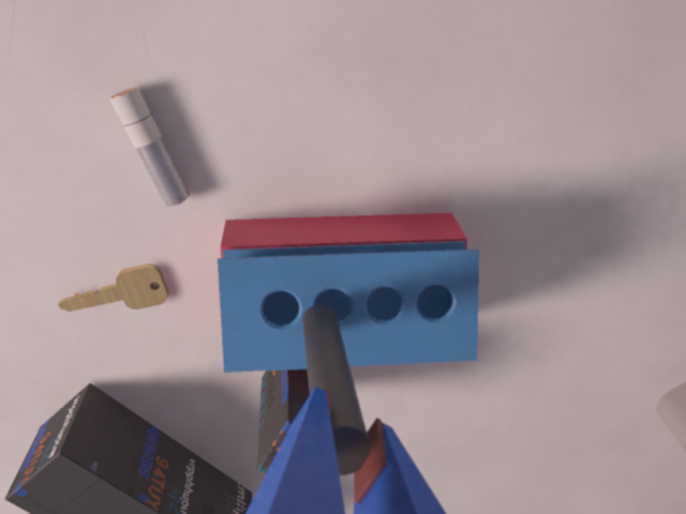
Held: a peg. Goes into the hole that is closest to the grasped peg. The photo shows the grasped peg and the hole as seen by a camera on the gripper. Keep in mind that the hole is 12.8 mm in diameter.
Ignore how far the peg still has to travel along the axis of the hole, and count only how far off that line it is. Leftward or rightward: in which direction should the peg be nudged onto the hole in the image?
Rightward
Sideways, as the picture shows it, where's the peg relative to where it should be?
Too far left
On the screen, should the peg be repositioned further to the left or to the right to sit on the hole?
It should be repositioned further to the right.
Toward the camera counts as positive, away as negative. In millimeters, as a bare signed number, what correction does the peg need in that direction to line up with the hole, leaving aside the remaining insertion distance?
3.0
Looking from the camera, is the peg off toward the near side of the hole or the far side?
Far side
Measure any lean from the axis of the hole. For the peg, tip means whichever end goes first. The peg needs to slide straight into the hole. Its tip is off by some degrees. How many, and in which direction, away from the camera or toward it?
4 degrees, toward the camera.
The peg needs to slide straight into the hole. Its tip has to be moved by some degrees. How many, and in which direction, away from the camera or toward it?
4 degrees, away from the camera.
